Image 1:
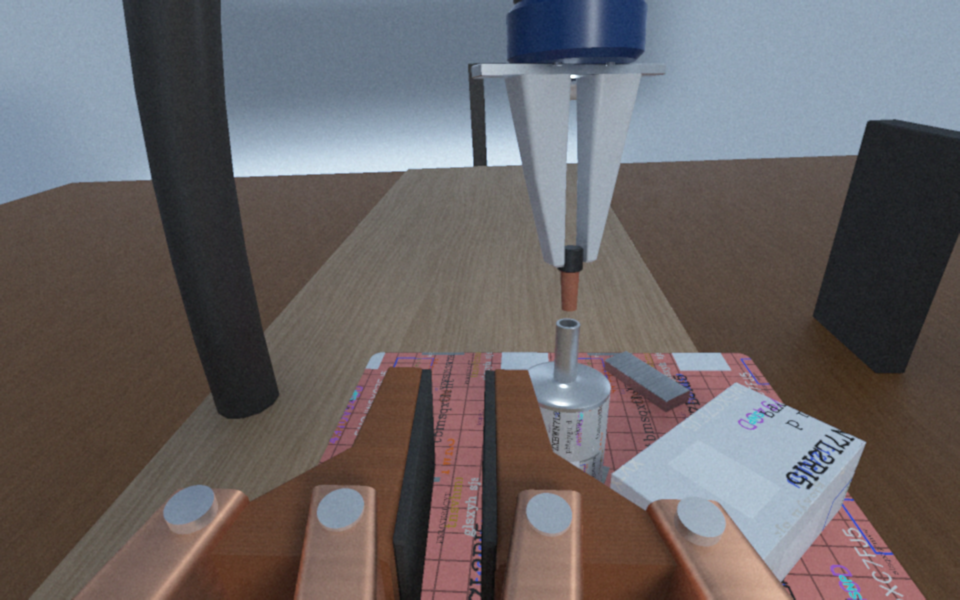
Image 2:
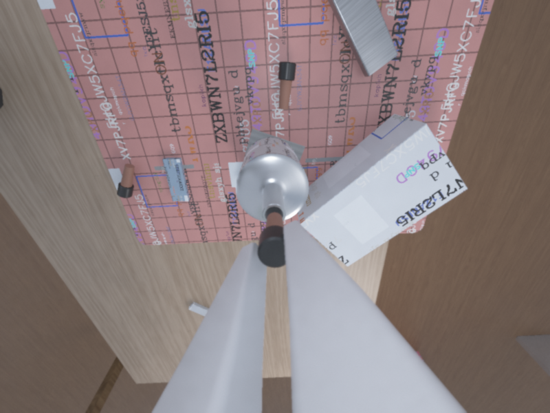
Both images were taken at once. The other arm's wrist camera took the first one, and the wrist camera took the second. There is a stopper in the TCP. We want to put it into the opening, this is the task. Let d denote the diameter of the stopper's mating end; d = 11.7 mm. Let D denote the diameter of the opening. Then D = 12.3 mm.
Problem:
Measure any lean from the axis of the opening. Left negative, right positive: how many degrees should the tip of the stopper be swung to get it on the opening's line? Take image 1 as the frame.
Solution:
-2°
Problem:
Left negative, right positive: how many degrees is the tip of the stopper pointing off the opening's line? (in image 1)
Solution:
2°
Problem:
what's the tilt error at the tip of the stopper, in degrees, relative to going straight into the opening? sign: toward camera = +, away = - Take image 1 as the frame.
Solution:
+6°
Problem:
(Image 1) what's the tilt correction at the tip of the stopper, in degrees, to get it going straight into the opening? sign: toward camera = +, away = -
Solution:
-6°
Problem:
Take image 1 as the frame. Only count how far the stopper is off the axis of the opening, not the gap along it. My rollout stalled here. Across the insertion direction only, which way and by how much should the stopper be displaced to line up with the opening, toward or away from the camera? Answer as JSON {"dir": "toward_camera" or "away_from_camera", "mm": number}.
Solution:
{"dir": "toward_camera", "mm": 1.5}
